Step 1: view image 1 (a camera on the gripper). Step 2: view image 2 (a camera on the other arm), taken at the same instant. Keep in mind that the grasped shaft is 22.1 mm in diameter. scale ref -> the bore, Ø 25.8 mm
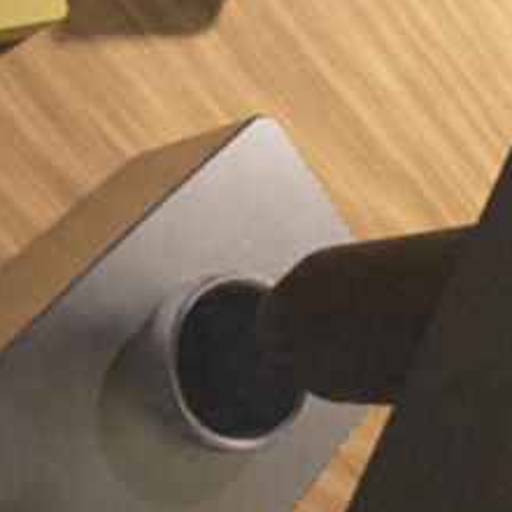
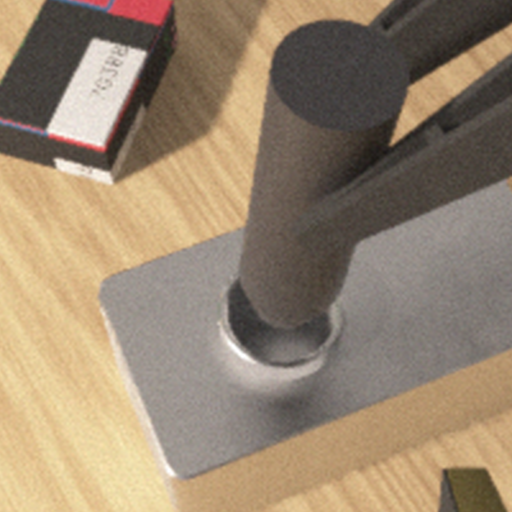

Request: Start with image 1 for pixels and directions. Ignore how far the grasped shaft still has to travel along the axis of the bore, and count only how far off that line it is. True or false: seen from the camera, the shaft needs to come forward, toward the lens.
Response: False

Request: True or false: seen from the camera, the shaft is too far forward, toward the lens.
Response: True

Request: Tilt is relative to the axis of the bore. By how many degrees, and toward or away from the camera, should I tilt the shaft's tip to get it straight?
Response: 6 degrees, toward the camera.

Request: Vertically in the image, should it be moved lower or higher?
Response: Lower

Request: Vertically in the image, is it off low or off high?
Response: High

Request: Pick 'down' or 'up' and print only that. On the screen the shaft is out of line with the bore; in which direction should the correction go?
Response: down
